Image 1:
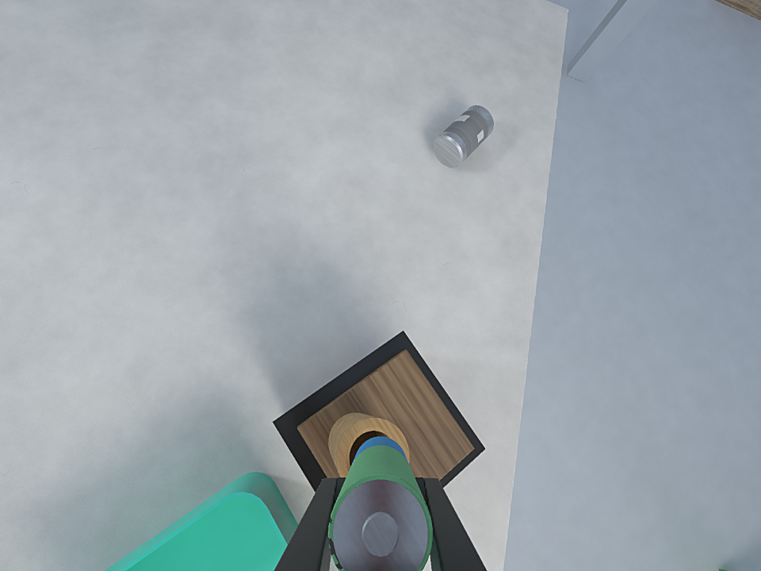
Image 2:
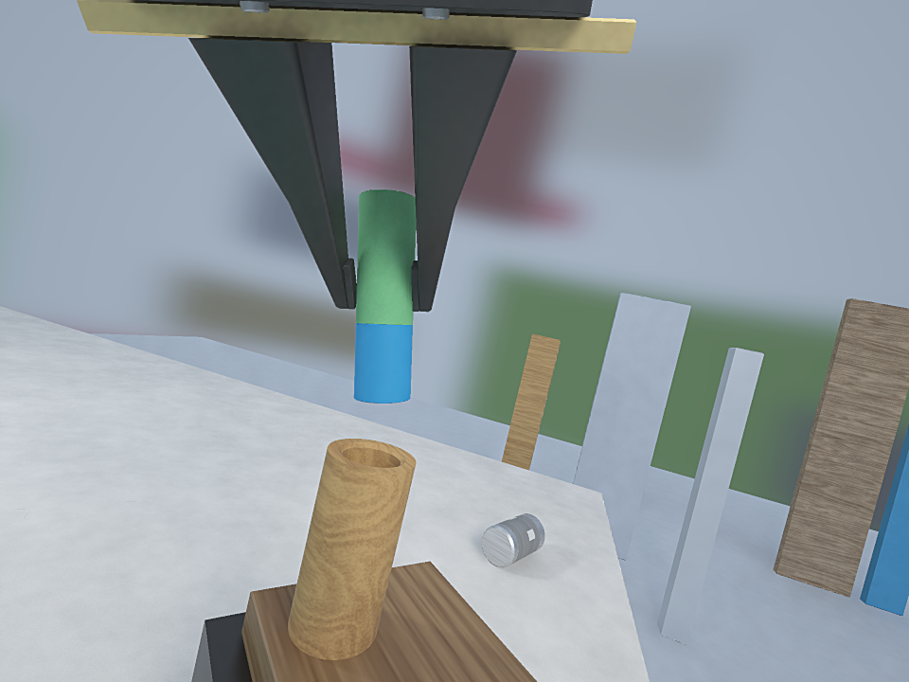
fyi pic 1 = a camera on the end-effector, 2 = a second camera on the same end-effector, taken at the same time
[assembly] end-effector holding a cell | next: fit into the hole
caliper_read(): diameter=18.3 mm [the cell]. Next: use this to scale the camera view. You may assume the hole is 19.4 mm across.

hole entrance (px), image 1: (373, 457)
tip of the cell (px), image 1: (380, 464)
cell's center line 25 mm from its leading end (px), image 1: (380, 480)
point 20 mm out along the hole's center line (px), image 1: (384, 466)
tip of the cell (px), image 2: (382, 398)
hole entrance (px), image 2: (372, 454)
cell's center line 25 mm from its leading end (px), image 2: (384, 322)
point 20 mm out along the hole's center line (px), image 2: (386, 395)
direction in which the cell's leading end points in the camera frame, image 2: [-0.04, 1.00, 0.05]
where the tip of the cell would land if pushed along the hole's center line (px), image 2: (370, 453)
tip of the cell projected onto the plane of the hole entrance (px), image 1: (371, 456)
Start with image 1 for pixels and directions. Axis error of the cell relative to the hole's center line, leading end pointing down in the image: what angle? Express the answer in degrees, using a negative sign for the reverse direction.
0
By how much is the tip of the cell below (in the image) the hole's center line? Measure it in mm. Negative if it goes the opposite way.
-0.3
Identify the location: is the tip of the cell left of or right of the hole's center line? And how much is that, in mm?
0.9 mm left
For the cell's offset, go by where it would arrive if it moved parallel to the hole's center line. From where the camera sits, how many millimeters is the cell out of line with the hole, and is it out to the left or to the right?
0.9 mm, to the left
